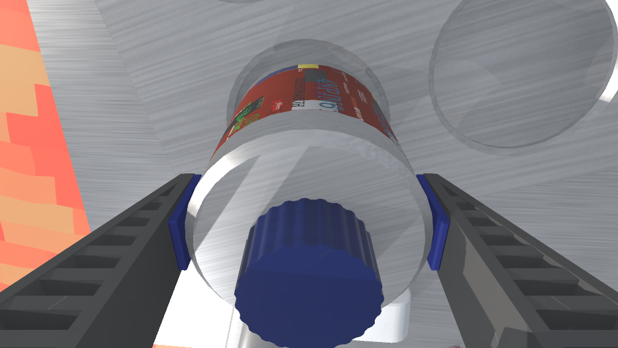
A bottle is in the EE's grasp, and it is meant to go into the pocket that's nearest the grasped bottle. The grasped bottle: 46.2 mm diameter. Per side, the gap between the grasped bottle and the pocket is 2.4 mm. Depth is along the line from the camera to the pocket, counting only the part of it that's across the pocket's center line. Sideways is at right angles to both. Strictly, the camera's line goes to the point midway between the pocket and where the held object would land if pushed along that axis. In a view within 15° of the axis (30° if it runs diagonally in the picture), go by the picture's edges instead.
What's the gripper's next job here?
Swing the bottle's rear end 8° left and 3° closer to the camera, pivoting on its leading end. Then push it straight in.
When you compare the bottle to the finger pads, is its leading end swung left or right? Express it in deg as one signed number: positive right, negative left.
0
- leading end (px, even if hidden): [309, 131]
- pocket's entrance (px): [306, 126]
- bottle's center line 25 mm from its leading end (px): [309, 167]
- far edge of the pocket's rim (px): [279, 189]
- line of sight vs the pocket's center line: 17°
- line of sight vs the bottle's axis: 22°
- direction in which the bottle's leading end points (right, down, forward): [0.00, -0.48, 0.88]
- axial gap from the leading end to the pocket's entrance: 4.5 mm
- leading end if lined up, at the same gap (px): [304, 130]
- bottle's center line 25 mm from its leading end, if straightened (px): [298, 158]
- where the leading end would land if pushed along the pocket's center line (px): [310, 127]
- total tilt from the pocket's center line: 9°
